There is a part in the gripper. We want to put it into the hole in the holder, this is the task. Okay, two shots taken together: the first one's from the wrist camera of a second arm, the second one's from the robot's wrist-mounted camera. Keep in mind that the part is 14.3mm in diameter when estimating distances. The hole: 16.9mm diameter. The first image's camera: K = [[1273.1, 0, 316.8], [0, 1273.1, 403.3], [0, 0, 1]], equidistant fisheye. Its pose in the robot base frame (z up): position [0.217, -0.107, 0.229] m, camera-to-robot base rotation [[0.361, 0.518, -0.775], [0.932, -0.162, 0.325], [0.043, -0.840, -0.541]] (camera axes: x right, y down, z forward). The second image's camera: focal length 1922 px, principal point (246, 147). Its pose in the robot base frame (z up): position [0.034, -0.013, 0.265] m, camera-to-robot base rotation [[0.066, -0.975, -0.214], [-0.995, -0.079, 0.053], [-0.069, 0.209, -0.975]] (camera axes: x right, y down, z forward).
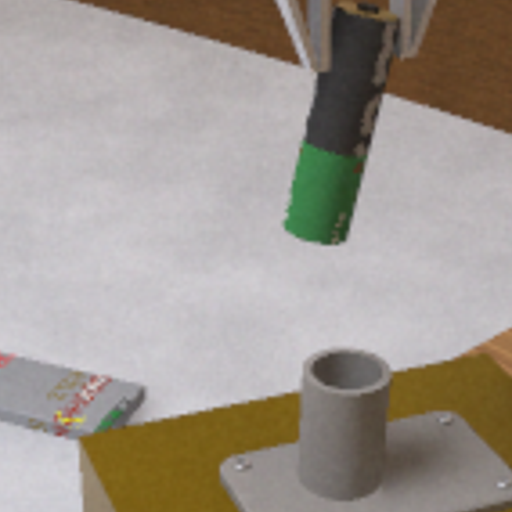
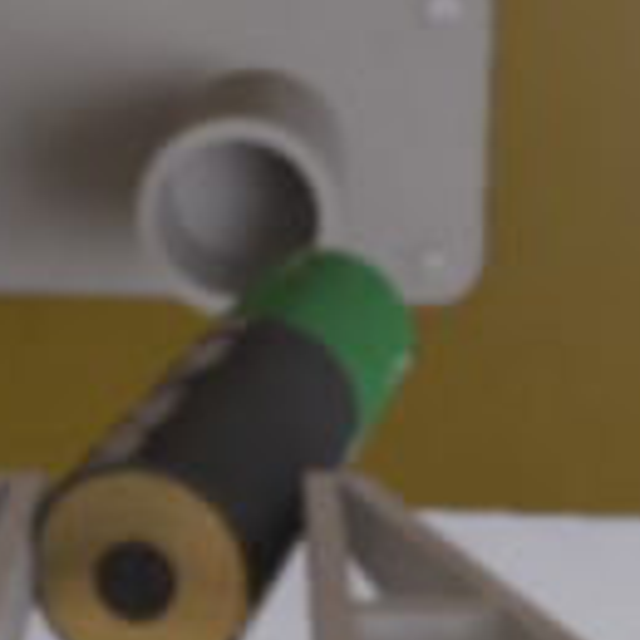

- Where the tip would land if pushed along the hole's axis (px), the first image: (308, 378)
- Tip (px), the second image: (326, 330)
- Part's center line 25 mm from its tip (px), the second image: (248, 432)
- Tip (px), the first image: (314, 232)
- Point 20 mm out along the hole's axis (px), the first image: (351, 295)

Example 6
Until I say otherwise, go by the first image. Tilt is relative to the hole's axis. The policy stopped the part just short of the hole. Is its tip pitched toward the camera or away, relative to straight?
Its tip is pitched toward the camera.

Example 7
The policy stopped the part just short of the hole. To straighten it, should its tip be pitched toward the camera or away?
Its tip should be pitched away from the camera.

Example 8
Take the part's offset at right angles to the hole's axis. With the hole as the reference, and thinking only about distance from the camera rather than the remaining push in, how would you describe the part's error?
Closer to the camera than the target

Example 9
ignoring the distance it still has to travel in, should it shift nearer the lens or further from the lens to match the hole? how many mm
further from the lens, 4.6 mm
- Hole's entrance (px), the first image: (346, 370)
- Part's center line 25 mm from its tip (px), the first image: (340, 124)

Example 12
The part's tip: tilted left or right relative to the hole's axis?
Left

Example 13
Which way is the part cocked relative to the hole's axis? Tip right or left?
Left
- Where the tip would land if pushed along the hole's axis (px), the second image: (336, 220)

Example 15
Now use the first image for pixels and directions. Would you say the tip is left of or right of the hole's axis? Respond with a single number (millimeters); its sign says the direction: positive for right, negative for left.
-8.9
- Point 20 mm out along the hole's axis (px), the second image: (222, 272)
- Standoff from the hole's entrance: 37.2 mm
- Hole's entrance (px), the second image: (238, 219)

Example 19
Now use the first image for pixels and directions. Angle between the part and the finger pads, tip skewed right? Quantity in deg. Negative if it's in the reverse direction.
-15

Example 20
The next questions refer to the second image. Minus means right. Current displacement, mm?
-10.0 mm

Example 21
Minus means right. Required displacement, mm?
10.0 mm
